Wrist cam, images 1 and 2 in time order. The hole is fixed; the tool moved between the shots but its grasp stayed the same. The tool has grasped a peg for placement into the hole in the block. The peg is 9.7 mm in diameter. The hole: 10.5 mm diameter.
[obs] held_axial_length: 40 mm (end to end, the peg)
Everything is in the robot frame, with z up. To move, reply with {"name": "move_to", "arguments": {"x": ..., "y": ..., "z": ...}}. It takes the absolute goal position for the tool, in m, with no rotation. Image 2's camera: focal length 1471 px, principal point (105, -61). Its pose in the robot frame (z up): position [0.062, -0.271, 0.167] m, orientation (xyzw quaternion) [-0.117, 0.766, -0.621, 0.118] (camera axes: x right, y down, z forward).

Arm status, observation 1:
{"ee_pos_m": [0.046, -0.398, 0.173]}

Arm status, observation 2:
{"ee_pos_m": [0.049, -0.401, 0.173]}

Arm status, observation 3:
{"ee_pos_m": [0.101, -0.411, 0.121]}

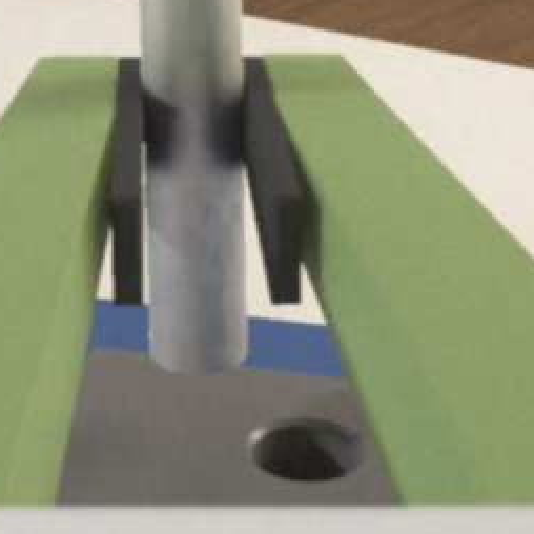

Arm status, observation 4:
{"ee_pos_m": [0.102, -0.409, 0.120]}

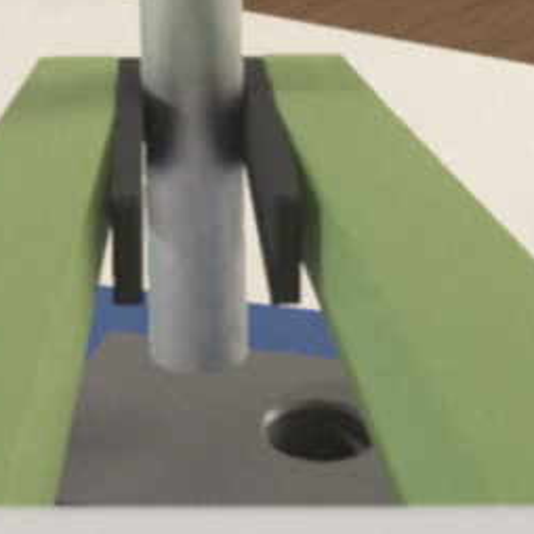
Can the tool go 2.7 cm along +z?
{"name": "move_to", "arguments": {"x": 0.102, "y": -0.409, "z": 0.147}}
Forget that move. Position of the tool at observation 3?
[0.101, -0.411, 0.121]
